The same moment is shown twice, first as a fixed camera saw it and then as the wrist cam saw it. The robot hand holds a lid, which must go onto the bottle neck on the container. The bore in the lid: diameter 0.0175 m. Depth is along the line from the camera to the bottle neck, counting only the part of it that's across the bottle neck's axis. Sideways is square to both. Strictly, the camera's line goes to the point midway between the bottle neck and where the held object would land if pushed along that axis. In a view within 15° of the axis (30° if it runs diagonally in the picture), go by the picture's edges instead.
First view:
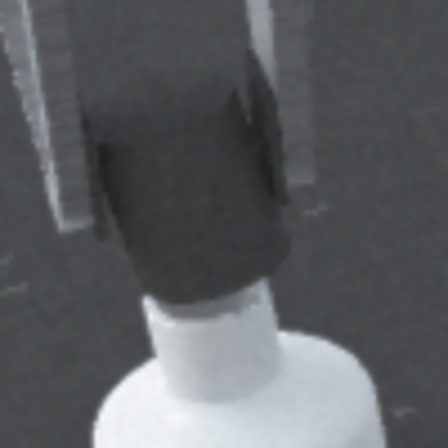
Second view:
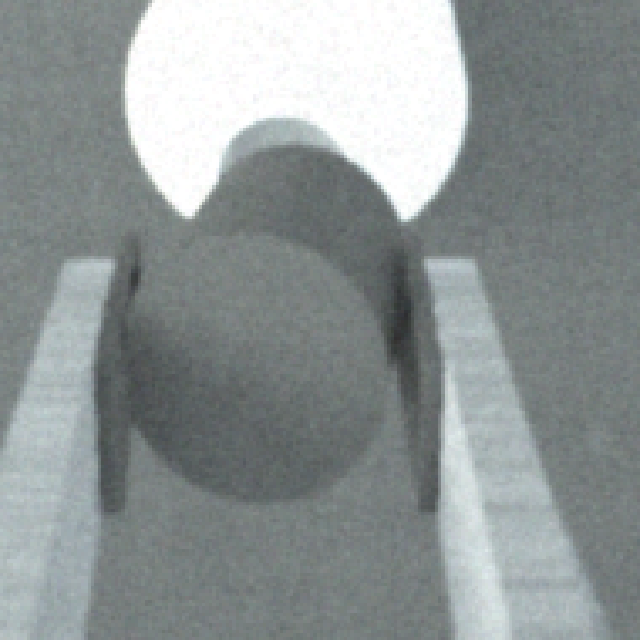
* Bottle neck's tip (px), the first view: [205, 292]
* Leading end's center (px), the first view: [216, 265]
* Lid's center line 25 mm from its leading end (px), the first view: [158, 109]
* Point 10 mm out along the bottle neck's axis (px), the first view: [191, 233]
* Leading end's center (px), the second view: [300, 251]
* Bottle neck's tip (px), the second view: [284, 179]
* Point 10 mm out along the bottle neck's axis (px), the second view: [277, 225]
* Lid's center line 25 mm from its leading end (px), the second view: [252, 364]
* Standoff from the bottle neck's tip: 6.7 mm
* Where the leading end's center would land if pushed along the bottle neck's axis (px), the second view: [303, 219]
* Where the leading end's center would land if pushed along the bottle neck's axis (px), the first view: [226, 304]

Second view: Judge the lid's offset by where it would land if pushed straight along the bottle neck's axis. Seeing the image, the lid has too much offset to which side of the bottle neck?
The right

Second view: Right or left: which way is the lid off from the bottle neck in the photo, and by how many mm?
Right, 2.4 mm

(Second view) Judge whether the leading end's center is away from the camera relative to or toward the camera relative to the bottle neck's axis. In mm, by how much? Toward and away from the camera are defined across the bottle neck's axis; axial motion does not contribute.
Away, 4.1 mm

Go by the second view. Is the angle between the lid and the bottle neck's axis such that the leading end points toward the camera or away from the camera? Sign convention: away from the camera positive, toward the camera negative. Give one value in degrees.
7.0

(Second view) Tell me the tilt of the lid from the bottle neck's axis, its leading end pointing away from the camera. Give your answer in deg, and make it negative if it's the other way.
7.0

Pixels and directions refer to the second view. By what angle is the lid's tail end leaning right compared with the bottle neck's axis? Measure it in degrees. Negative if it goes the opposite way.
-6.6

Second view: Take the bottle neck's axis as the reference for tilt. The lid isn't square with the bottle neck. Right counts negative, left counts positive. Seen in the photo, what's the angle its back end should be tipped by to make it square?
-6.6°

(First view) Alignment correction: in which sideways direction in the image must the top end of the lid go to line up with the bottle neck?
Right

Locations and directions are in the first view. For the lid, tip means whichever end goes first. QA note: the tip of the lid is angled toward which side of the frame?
Right
